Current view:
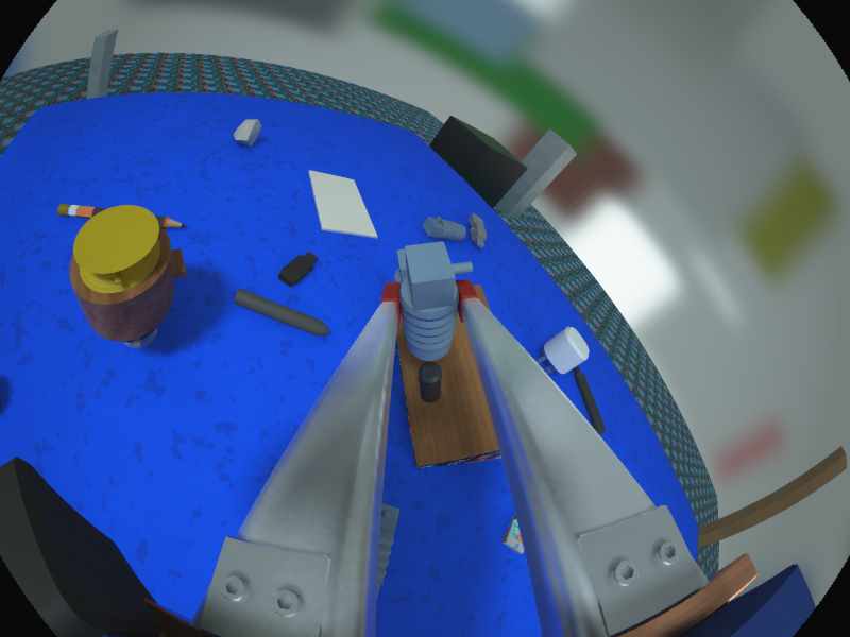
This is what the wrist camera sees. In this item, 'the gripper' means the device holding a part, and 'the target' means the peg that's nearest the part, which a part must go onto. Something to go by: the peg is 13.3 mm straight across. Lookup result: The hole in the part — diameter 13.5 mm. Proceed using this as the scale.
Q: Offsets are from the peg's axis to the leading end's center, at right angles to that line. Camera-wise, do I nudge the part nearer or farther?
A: nearer
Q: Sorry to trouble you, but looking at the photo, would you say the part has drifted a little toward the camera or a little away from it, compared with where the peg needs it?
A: away
